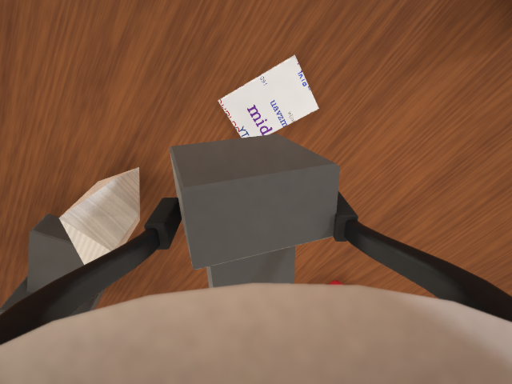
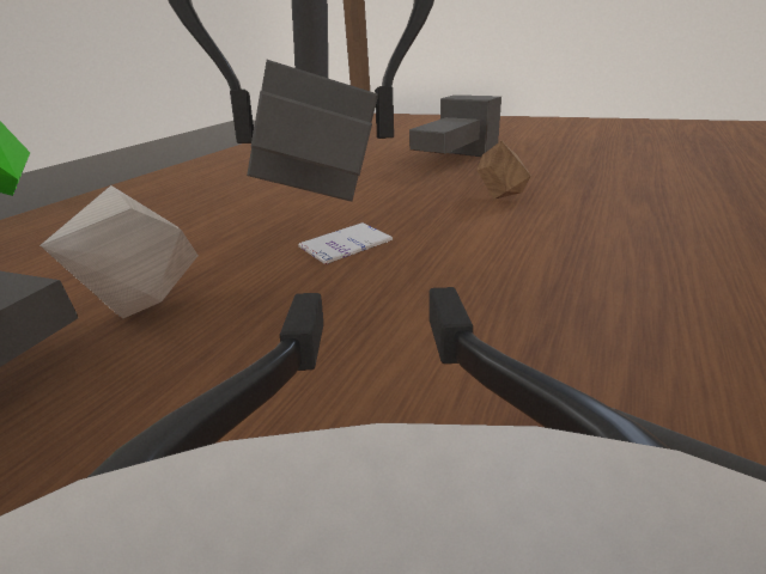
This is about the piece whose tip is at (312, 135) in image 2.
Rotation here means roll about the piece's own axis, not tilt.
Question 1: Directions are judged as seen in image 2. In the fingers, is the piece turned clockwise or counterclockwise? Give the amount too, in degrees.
clockwise, 17°

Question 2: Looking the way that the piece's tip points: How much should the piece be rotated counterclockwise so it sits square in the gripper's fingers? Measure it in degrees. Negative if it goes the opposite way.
-17

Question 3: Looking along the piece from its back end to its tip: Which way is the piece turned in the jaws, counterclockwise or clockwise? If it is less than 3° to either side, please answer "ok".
counterclockwise

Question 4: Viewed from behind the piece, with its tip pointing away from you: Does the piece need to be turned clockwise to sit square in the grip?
yes
